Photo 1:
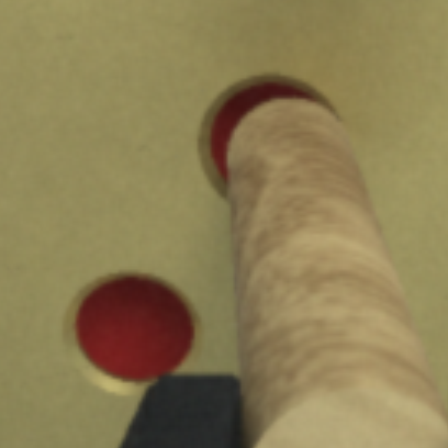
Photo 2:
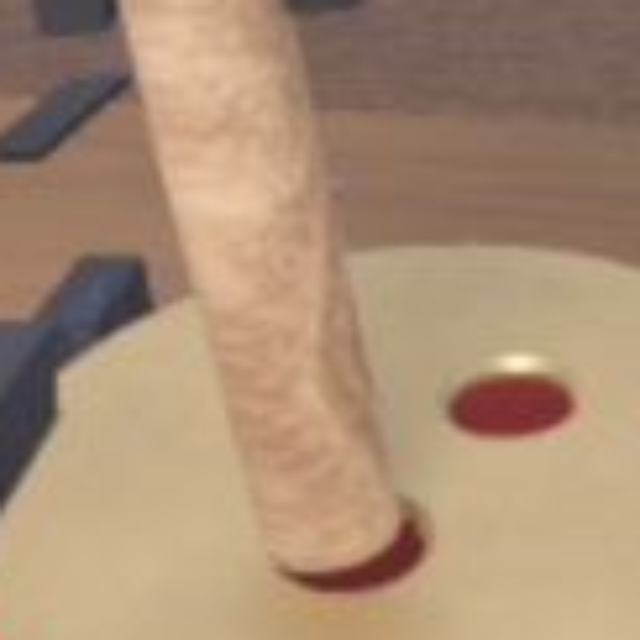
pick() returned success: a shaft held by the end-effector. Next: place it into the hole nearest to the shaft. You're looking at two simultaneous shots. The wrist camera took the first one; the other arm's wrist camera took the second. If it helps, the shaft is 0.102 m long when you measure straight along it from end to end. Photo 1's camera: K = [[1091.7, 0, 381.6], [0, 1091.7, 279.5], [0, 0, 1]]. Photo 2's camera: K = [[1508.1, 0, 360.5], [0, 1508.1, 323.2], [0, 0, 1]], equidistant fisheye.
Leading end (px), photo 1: (290, 158)

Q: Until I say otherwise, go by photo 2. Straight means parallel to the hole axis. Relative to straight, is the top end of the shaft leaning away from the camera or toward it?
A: It leans 3 degrees away from the camera.

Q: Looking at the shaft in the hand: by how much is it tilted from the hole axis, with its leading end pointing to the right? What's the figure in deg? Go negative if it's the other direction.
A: 4

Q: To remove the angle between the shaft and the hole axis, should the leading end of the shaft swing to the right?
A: No
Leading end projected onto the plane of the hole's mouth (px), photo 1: (290, 156)
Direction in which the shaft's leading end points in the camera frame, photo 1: [-0.14, -0.44, 0.89]

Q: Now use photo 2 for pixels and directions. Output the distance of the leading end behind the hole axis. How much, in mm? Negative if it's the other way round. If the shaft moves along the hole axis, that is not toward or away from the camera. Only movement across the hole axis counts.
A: 2.1

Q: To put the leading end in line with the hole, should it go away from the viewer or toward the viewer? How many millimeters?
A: Toward, 2.1 mm
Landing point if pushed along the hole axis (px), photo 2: (332, 534)
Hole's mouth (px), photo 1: (272, 147)
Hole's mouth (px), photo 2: (352, 539)
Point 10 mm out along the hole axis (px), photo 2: (345, 491)
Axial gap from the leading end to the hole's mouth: 1.2 mm
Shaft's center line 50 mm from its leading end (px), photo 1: (313, 272)
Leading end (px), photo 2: (331, 528)

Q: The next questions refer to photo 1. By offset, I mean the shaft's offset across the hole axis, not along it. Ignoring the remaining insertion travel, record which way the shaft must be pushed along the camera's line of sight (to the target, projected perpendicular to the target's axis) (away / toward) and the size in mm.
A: Toward, 1.5 mm

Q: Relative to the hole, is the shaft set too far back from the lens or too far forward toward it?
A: Too far back from the lens, 1.5 mm.
